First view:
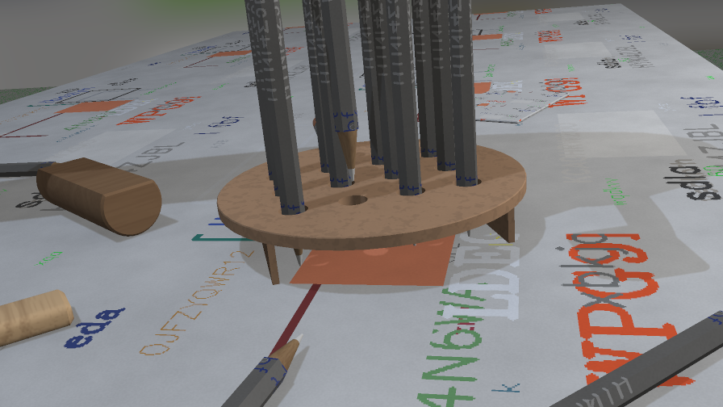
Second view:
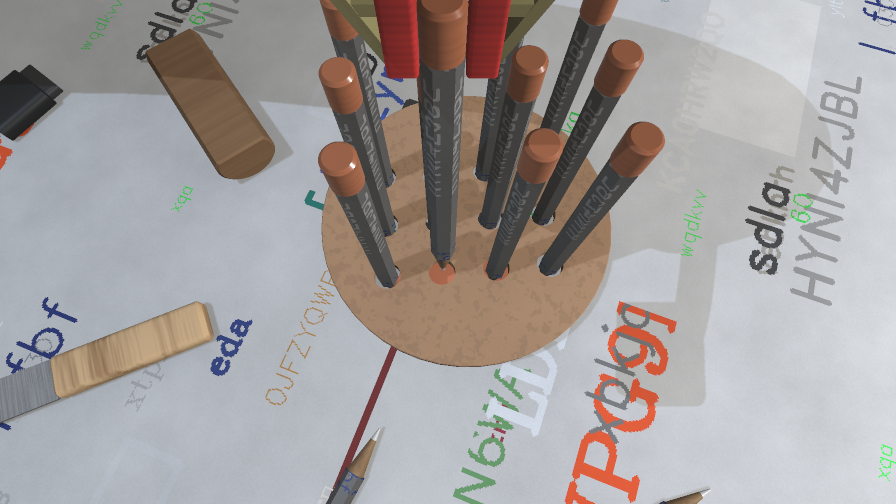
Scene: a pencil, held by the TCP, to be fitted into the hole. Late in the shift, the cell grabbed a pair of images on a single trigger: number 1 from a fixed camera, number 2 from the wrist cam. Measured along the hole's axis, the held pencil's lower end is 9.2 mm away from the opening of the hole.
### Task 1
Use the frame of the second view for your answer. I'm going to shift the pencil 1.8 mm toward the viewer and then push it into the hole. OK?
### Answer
No. That move goes the wrong way. Tilt the pencil's top 6° toward the viewer, pivoting on its leading end. Move the pencil 1.8 mm away from the viewer. Then slide it straight in.
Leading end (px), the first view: [352, 180]
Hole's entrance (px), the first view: [352, 200]
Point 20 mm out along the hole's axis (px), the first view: [348, 155]
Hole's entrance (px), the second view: [441, 271]
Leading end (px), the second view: [443, 270]
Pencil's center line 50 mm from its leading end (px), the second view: [442, 218]
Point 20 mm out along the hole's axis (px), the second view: [441, 259]
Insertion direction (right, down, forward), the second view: [0.00, 0.31, 0.95]
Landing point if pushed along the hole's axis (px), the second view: [443, 275]
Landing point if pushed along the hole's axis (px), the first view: [354, 201]
